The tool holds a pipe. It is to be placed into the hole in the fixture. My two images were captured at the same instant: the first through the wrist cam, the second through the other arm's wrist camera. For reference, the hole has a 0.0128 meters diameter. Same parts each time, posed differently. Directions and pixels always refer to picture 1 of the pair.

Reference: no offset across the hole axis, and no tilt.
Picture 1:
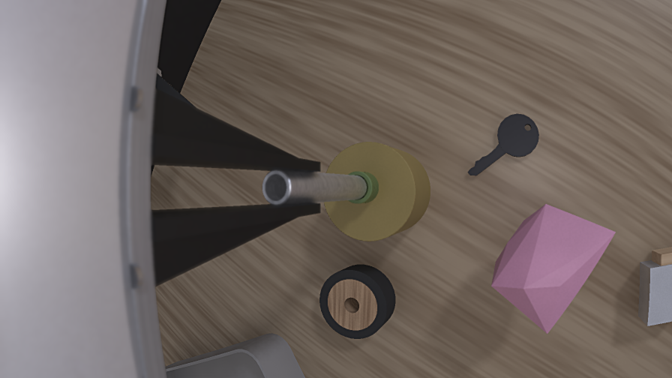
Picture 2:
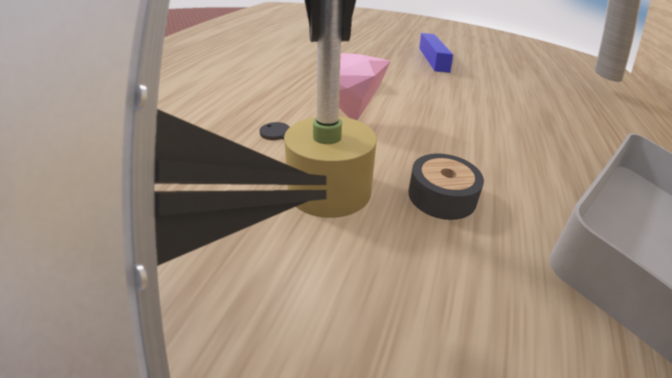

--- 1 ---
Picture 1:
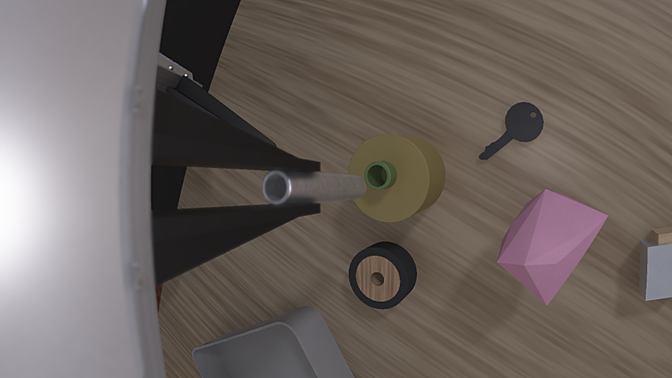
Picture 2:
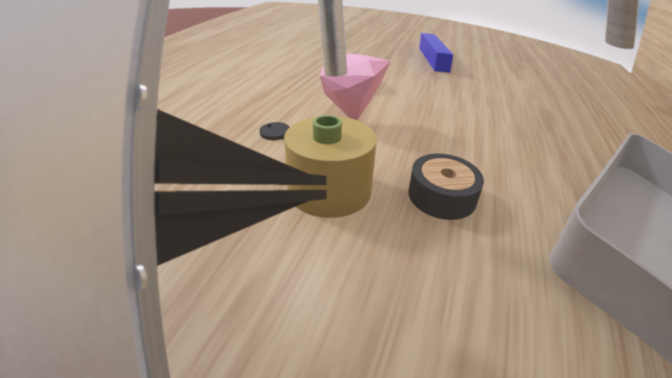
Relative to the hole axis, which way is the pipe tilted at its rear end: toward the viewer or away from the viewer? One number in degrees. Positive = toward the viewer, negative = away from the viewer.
5.4
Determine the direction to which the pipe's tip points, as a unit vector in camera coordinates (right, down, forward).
[0.45, 0.00, 0.89]
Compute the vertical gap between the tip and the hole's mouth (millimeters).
28.3
